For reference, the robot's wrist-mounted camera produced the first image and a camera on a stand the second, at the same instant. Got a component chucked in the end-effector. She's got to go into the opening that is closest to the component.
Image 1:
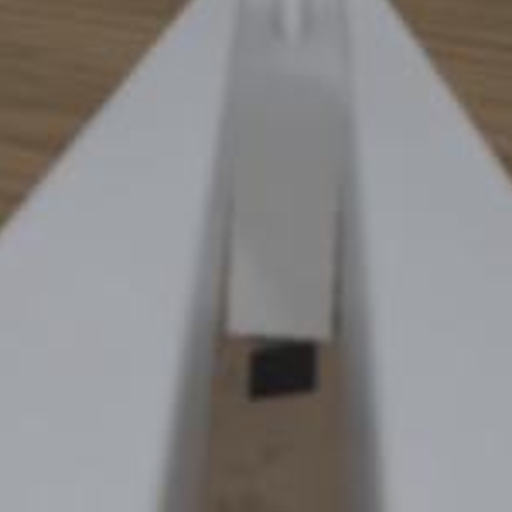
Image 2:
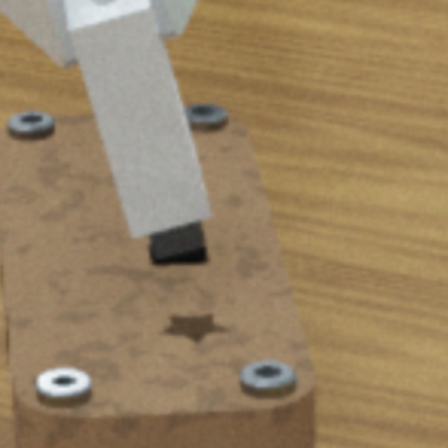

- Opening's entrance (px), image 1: [283, 370]
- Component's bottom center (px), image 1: [279, 321]
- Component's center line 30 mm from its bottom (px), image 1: [290, 52]
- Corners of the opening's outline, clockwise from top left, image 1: [250, 349], [317, 339], [317, 392], [246, 402]
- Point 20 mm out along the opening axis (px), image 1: [239, 193]
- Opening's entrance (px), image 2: [178, 253]
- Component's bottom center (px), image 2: [178, 242]
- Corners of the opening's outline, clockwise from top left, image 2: [147, 243], [204, 240], [210, 264], [151, 266]
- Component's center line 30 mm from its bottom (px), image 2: [112, 17]
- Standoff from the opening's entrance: 2.9 mm
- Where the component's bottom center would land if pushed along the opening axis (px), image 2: [179, 264]
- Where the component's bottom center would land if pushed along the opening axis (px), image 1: [285, 345]
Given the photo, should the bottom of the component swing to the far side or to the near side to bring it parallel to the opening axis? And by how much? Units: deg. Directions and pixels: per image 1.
Near side, 3°
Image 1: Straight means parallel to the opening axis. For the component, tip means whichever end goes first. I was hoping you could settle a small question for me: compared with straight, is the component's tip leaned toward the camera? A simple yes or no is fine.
No
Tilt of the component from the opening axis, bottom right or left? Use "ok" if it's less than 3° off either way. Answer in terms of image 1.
Left
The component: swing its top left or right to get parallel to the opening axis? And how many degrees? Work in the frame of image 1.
Left, 14°
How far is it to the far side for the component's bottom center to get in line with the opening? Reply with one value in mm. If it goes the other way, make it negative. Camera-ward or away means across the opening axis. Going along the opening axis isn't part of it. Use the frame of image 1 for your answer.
-3.2
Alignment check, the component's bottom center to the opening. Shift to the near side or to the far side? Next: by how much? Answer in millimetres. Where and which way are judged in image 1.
Near side, 3.2 mm
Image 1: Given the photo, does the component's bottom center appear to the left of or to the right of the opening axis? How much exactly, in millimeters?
Right, 0.8 mm
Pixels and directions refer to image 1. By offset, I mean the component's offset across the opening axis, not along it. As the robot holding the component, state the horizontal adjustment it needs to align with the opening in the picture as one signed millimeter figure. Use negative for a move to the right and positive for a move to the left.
+0.8 mm
